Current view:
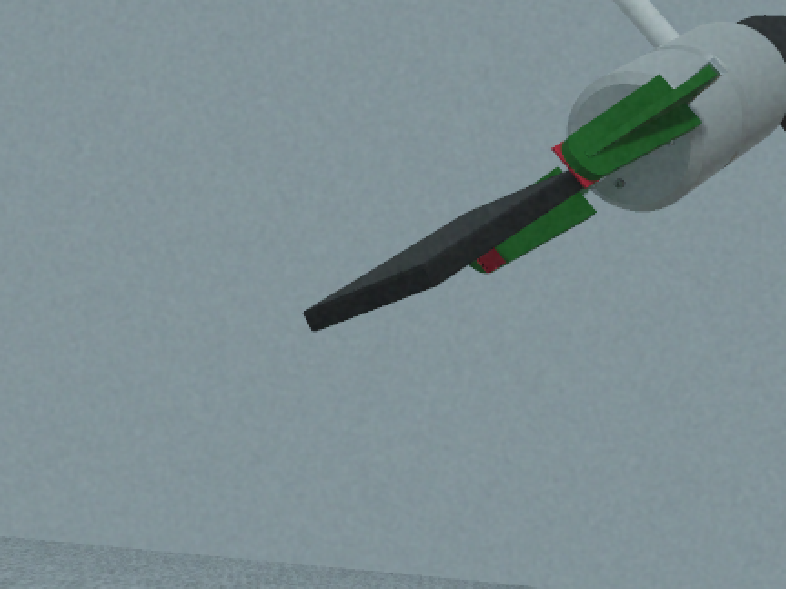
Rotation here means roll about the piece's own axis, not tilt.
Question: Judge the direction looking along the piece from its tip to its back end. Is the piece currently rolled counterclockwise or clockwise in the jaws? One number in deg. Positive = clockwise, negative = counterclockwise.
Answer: 17.0
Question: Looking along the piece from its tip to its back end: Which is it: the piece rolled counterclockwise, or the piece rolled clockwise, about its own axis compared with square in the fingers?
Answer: Clockwise
